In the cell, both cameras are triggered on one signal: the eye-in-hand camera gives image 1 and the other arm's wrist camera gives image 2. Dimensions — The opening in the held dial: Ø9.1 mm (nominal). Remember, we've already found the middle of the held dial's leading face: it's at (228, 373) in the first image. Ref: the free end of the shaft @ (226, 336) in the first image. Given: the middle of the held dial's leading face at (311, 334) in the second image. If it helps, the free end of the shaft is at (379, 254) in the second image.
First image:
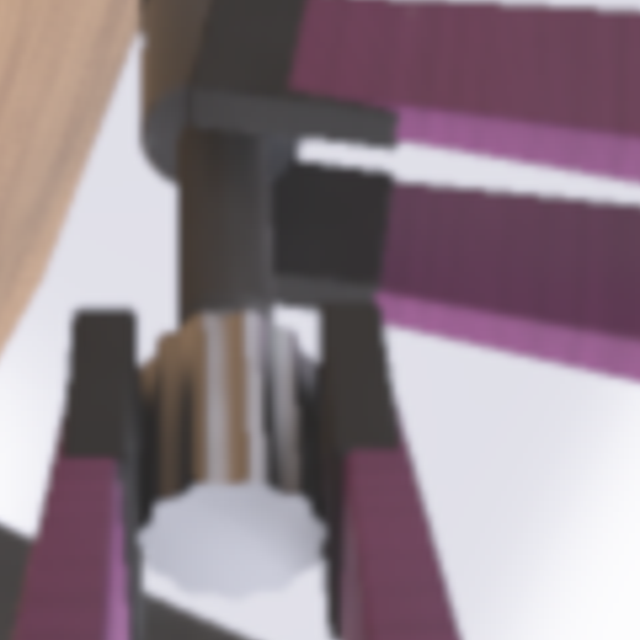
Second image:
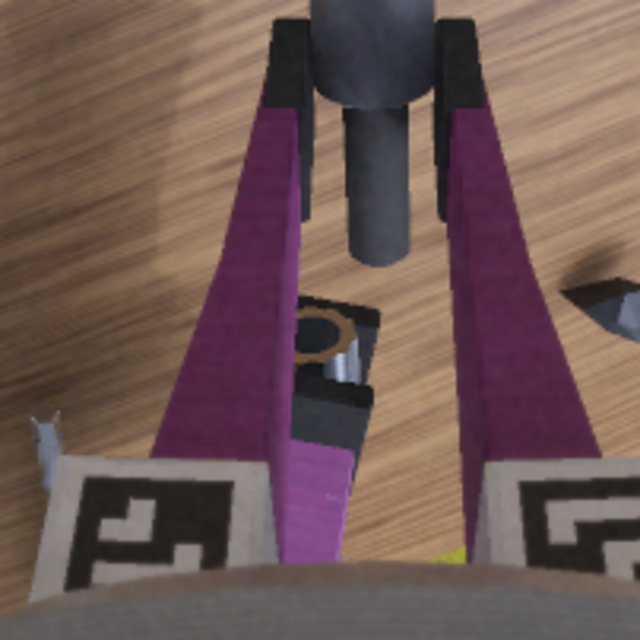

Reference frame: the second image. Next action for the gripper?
Shift the held dial 1.1 cm to the right and 0.1 cm nearer to the camera. Then push it straight on.
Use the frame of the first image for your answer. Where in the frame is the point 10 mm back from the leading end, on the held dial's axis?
(230, 467)
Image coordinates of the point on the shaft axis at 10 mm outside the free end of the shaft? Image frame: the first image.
(228, 419)
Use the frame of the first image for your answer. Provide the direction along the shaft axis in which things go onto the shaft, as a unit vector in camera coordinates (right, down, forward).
[-0.01, -0.74, 0.67]
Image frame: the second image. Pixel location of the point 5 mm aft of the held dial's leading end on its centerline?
(312, 360)
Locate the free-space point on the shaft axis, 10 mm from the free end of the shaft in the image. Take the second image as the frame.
(380, 310)
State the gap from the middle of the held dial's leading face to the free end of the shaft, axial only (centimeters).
1.5
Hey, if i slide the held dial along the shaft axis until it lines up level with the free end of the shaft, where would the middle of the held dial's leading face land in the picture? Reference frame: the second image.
(305, 253)
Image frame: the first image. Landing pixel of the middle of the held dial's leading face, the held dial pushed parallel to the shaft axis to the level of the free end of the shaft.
(224, 247)
